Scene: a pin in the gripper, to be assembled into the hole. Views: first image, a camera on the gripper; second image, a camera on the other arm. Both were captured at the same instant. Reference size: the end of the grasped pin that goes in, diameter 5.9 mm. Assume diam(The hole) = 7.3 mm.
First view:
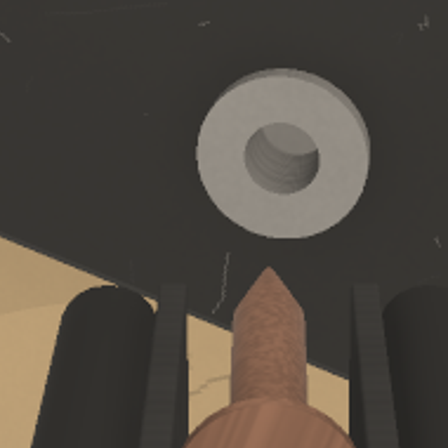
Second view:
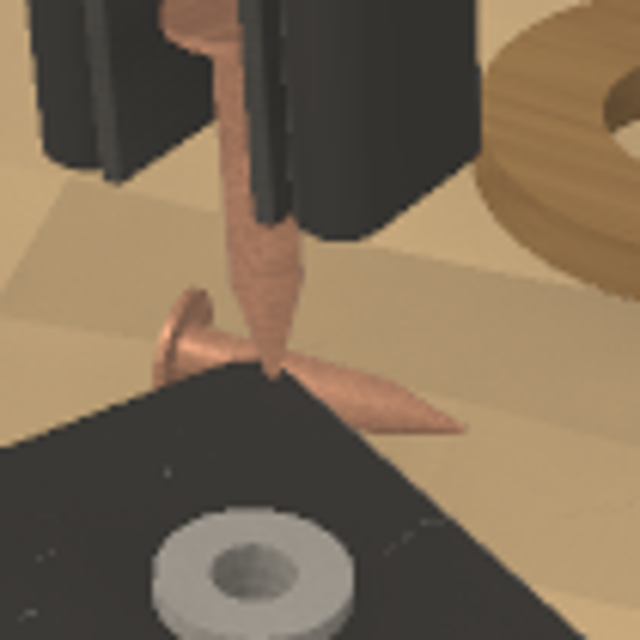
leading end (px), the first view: (268, 272)
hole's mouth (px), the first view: (281, 158)
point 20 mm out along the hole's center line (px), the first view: (248, 244)
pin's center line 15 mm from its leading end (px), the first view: (268, 361)
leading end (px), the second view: (273, 375)
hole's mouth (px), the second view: (254, 572)
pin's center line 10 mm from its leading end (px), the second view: (265, 265)
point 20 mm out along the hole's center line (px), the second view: (263, 380)
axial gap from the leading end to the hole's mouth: 17.6 mm
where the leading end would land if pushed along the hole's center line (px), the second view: (264, 544)
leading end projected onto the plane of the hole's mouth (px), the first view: (296, 194)
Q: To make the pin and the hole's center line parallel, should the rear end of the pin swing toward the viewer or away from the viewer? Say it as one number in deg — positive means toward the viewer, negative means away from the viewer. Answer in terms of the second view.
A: 7
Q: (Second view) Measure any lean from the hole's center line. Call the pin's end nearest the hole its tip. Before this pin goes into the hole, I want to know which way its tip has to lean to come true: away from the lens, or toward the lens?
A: Away from the lens
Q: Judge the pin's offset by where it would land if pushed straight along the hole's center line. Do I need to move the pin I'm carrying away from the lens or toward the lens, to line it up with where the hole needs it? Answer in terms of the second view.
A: I need to move it toward the lens.
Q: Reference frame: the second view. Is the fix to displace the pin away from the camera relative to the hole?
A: No
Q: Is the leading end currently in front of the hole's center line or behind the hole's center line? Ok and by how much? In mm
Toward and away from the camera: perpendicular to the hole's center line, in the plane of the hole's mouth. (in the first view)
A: 2.9 mm behind
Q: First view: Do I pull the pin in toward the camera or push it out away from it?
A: Pull it in toward the camera, 2.9 mm.
